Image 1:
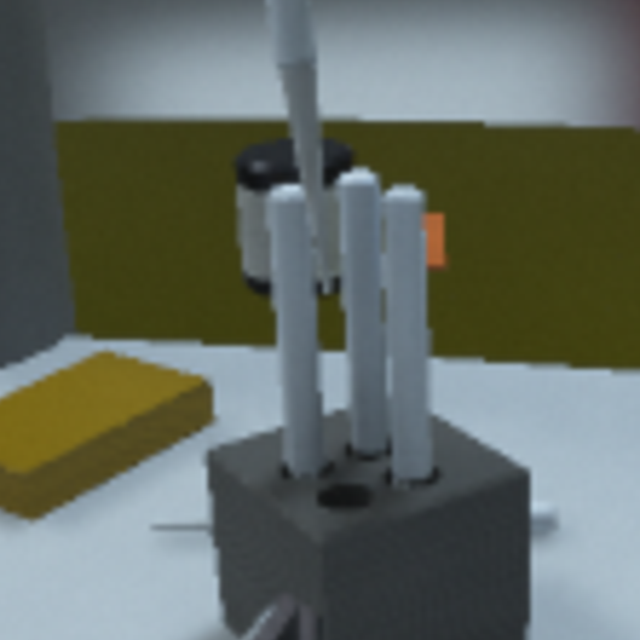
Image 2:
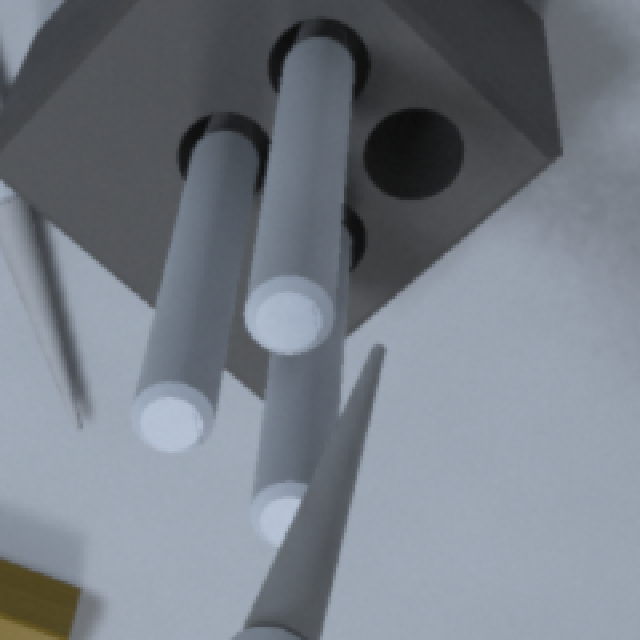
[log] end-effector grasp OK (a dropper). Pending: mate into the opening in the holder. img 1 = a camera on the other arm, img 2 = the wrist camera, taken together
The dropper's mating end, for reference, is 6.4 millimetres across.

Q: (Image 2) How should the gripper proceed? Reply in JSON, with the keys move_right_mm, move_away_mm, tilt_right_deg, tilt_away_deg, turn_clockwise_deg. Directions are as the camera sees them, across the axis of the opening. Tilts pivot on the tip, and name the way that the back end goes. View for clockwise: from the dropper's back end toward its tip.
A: {"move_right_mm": 3.0, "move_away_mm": -2.0, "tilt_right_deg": 11, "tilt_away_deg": -8, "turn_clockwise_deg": 0}
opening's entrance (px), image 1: (346, 497)
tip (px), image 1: (328, 293)
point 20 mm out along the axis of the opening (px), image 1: (340, 398)
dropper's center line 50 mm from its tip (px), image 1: (289, 10)
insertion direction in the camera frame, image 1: [0.05, 0.89, 0.45]
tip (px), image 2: (379, 348)
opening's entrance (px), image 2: (413, 154)
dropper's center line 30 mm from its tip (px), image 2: (304, 566)
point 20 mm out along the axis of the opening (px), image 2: (412, 238)
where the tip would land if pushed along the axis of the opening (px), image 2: (385, 172)
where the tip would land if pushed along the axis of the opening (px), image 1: (339, 488)
